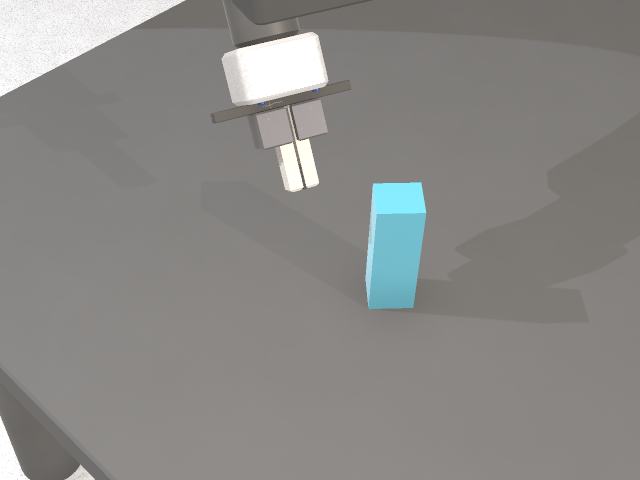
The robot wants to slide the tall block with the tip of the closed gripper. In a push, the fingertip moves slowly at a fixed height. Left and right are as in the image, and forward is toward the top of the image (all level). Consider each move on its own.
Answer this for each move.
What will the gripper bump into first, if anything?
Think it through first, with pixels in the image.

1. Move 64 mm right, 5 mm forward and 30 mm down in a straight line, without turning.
Path of the gripper's tip: (302, 188) to (403, 217)
Height above the table: 88 mm to 58 mm
After 37 mm, a finger hits the tall block at (372, 198).
Answer: The tall block

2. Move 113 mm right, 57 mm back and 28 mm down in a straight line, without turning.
Path of the gripper's tip: (302, 188) to (492, 292)
Height above the table: 88 mm to 60 mm
After 40 mm, a finger hits the tall block at (376, 214).
Answer: The tall block
